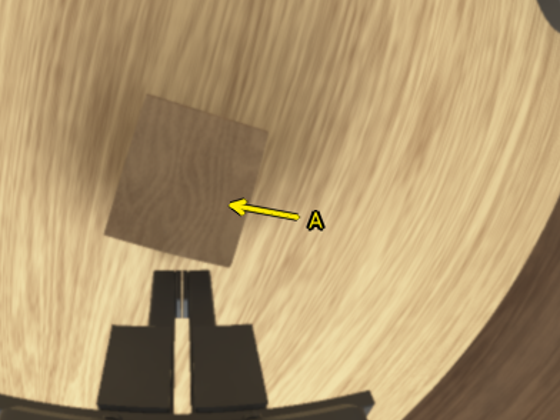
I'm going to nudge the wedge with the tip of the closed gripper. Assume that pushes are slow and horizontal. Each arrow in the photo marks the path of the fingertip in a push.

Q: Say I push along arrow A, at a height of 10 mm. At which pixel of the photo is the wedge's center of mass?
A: (183, 192)

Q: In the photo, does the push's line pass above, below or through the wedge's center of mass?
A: Through it

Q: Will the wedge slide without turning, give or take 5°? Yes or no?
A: Yes
